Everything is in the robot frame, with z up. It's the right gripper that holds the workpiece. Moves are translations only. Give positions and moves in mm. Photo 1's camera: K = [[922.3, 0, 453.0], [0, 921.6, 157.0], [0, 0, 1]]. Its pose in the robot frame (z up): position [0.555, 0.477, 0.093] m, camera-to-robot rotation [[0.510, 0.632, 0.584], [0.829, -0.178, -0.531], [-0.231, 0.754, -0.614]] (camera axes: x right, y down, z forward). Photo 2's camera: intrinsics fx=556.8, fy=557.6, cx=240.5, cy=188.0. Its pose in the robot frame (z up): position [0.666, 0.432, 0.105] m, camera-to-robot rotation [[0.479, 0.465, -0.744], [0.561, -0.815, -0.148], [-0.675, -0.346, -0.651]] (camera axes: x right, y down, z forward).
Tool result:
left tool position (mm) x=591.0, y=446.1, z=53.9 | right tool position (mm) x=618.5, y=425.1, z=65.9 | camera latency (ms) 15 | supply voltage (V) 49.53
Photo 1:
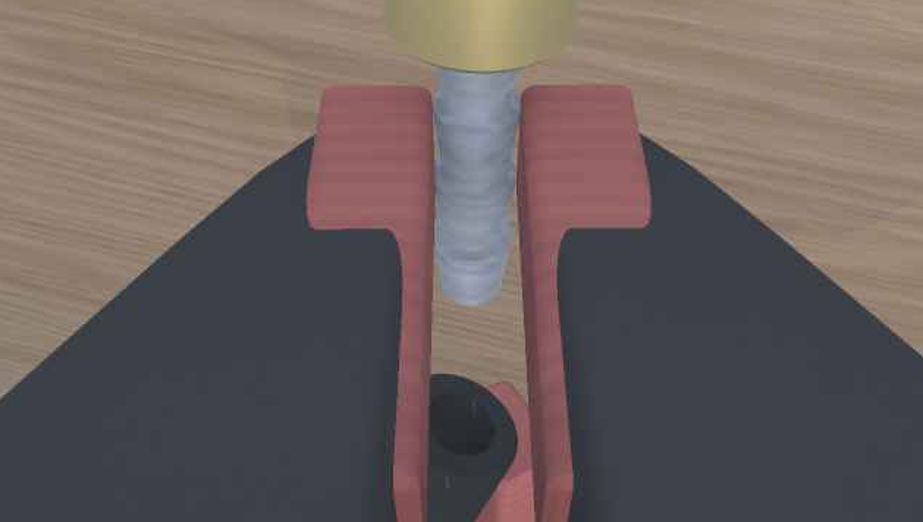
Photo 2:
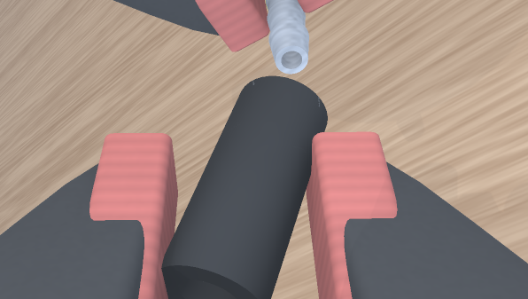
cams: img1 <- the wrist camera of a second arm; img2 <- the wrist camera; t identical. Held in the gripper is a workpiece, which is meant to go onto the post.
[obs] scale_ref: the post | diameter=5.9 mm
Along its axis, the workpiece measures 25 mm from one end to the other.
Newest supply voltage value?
49.53 V

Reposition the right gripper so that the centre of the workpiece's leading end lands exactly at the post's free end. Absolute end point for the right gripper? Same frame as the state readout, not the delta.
x=607.1, y=431.5, z=60.1
